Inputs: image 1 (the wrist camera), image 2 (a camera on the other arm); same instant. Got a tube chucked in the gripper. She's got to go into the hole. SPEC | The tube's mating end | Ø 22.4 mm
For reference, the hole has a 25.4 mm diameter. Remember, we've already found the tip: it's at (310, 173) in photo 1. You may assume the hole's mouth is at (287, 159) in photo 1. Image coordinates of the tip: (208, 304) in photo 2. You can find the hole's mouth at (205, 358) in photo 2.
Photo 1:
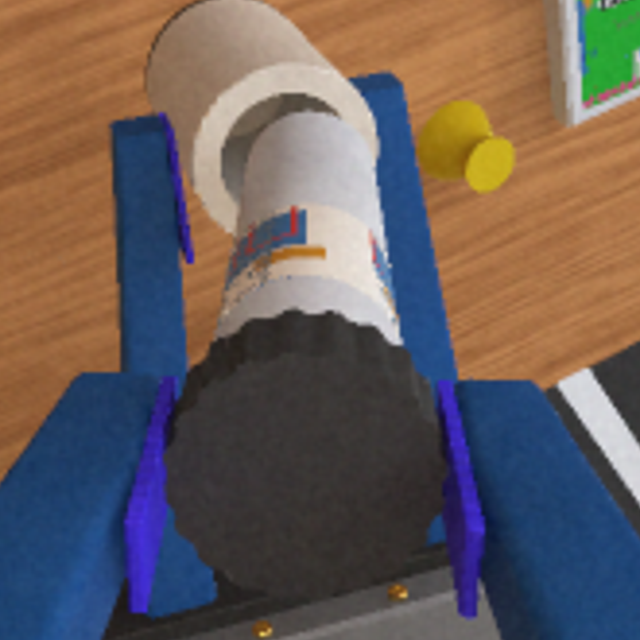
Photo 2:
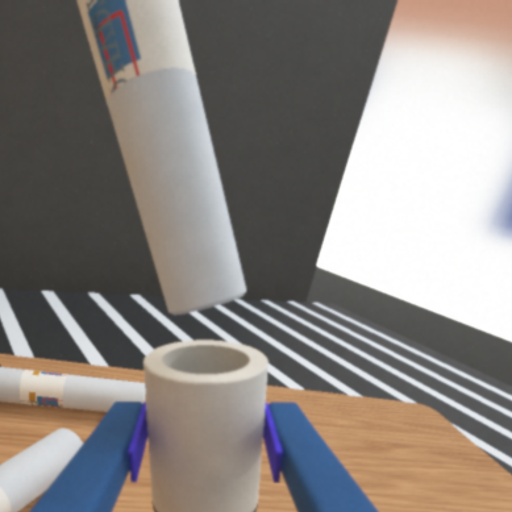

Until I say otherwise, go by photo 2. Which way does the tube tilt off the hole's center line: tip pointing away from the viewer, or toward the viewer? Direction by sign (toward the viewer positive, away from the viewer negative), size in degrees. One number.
8
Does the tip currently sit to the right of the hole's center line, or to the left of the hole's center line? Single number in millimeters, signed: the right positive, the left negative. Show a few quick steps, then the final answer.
Tip at (208, 304), hole at (205, 358)
Gap along the axis ≈ 14.9 mm
Pushed straight in, it lands at (207, 354)
Its miss has a component of 1.8 px to the right
Scale that way ≈ 3.42 px/mm
Offset = 1.8 / 3.42 = 0.5 mm
Answer: 0.5
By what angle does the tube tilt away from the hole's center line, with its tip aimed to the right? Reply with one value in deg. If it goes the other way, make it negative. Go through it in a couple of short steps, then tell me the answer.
Tip at (208, 304)
50 mm back along its center line: (155, 104)
If it were straight, that would be at (209, 87)
The difference has a component of 56.5 px to the left
At about 4.2 px/mm, that's 56.5 / 4.2 = 13.5 mm
Its tail end leans asin(13.5 / 50) = 16° that way, so its tip points to the right
Answer: 16
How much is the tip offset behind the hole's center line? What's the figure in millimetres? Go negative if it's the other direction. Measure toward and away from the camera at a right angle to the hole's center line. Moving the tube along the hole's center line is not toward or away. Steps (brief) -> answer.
Photo 2: tip at (208, 304), hole at (205, 358)
Photo 1: tip at (310, 173), hole at (287, 159)
Let g be the gap along the axis, d the offset away from photo 2's camera, and s the offset to the right in photo 2
s ≈ 0.5 mm
In photo 2 it looks 15.0 mm out along the axis: 0.94 g + 0.34 d = 15.0
In photo 1 it looks 4.4 mm out along the axis: 0.44 g - 0.79 d + 0.42 s = 4.4
Solving: g = 14.9 mm, d = 3.0 mm
Answer: 3.0
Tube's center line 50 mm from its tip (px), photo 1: (308, 276)
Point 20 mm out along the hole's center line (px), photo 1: (317, 201)
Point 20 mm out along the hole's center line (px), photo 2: (206, 288)
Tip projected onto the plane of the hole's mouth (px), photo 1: (288, 143)
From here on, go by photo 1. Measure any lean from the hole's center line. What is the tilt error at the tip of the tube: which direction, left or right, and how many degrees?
Right, 16°
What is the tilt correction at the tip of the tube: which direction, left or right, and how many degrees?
Left, 16°
